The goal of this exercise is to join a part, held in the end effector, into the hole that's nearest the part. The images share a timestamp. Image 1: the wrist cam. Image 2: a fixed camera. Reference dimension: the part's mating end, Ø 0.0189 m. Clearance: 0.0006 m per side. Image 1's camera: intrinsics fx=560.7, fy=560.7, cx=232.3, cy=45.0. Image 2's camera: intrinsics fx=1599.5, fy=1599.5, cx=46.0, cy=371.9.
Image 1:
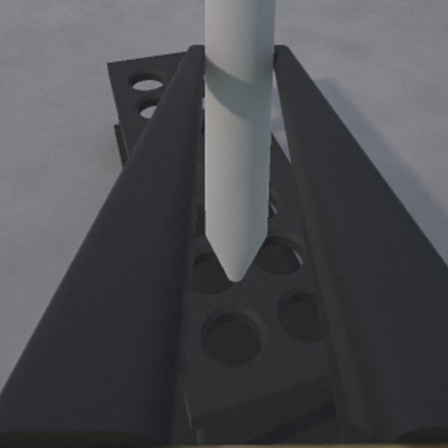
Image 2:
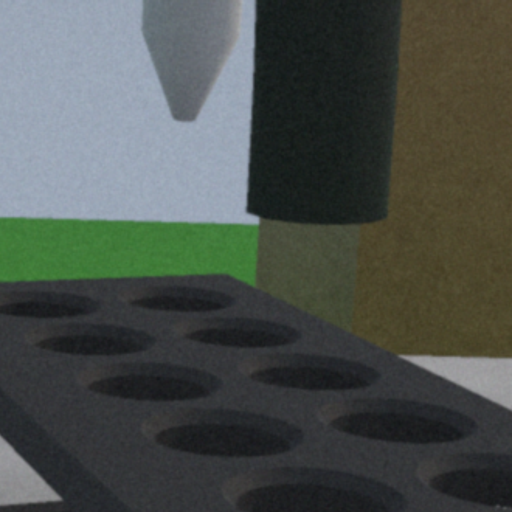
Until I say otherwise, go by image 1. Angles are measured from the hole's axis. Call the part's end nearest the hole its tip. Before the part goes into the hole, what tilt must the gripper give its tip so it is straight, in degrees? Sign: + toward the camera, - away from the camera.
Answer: -11°

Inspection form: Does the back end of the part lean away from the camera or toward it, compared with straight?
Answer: The back end leans 11° away from the camera.

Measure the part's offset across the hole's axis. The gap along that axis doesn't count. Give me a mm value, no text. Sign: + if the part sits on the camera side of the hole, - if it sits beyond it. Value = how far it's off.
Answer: 4

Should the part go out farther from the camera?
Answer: Yes
